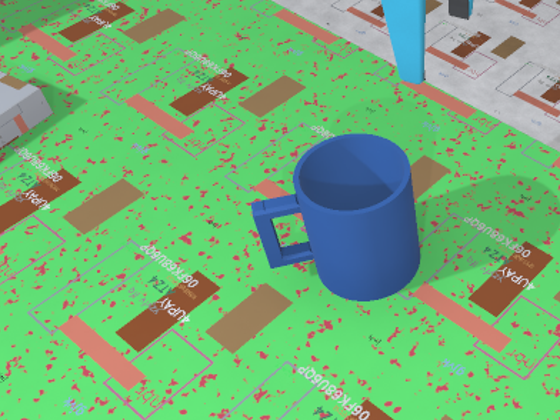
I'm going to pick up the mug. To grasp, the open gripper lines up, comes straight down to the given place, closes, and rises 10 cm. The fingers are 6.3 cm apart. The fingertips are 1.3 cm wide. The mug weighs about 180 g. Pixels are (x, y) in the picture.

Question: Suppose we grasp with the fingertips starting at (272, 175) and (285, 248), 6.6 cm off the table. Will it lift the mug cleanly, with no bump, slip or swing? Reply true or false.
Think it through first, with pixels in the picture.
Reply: Way in: clear.
The fingers overlap it by 0.6 cm from their tips.
Width at the pads: 1.1 cm
Once gripped, the pads press on it head-on.
Weight: about 180 g
Center of mass: (352, 226), 4.4 cm horizontally from the middle of where it's gripped
The pads can hold that.
Answer: true
